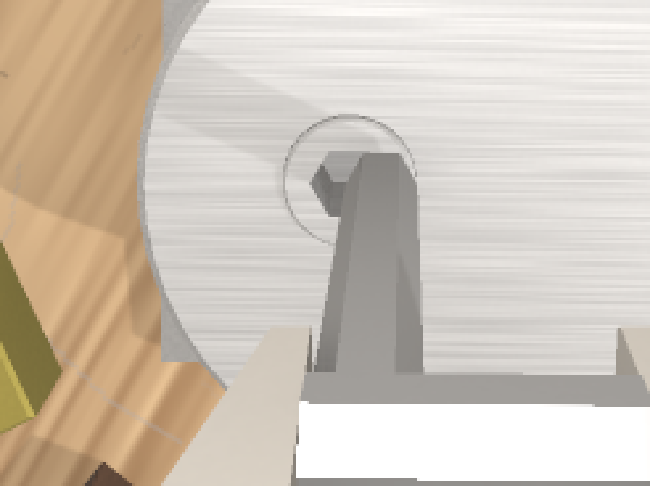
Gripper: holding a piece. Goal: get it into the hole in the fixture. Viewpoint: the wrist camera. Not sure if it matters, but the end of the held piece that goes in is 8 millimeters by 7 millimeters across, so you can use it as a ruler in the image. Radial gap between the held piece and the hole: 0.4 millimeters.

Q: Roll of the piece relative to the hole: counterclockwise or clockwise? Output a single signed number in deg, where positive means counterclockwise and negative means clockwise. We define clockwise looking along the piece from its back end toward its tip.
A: 1
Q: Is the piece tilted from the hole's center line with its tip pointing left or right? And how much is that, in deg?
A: right, 1°
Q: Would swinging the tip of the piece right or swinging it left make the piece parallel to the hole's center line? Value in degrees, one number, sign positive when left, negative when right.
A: 1
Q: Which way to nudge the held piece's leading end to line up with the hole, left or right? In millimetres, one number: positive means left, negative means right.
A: 3.7
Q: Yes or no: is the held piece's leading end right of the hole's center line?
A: yes
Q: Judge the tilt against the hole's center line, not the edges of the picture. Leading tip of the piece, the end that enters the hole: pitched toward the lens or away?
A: Away
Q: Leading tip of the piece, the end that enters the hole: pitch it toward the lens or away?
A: Toward the lens
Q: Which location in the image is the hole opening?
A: (348, 183)
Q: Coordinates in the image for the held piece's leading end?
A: (381, 183)
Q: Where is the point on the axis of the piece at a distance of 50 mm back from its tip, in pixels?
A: (365, 420)
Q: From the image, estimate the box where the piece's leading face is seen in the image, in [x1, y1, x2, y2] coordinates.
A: [352, 155, 410, 210]
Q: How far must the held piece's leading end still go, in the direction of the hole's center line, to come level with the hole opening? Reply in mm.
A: 2.0 mm
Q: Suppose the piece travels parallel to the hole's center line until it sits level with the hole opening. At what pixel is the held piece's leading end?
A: (381, 175)
